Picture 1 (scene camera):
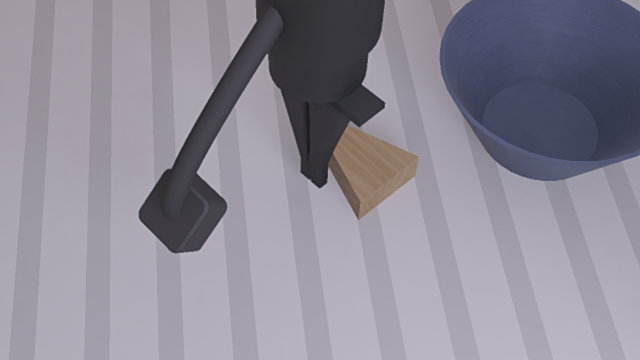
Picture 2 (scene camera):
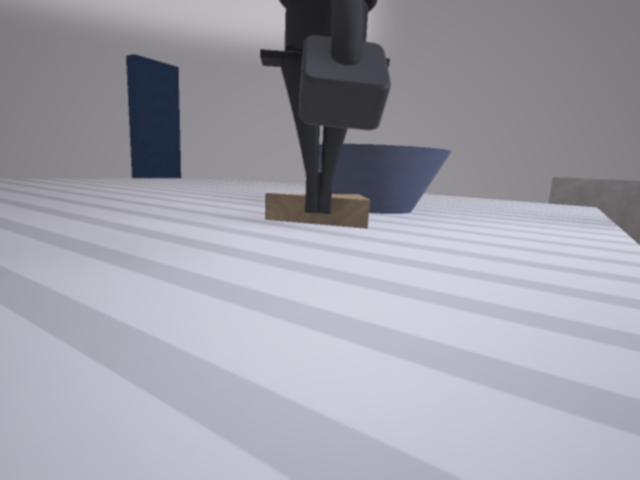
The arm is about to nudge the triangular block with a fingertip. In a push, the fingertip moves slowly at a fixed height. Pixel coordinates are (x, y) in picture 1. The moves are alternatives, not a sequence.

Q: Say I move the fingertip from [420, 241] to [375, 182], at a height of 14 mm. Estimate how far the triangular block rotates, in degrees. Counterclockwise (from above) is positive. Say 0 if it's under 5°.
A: 0

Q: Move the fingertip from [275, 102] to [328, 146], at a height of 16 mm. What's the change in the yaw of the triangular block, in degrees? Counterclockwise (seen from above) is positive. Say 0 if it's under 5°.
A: -13

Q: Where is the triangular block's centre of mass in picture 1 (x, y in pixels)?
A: [360, 163]

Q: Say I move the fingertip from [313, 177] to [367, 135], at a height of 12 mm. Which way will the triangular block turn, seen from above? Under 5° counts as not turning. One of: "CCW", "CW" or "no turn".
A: CW

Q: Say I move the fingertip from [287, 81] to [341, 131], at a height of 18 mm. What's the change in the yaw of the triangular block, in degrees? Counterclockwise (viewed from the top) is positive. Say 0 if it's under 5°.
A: 14

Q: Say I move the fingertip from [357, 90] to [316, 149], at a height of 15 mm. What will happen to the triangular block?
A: It slides, and turns counterclockwise by about 35° (seen from above).

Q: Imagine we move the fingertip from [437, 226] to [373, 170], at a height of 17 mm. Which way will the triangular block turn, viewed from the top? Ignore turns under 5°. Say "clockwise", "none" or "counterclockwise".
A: none

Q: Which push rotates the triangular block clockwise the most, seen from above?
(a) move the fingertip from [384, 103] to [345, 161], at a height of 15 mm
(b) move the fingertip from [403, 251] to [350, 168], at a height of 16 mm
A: (b)

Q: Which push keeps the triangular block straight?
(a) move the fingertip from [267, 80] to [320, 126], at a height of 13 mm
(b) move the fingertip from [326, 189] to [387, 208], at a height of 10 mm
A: (a)

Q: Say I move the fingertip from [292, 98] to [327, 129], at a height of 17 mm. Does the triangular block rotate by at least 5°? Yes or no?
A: No
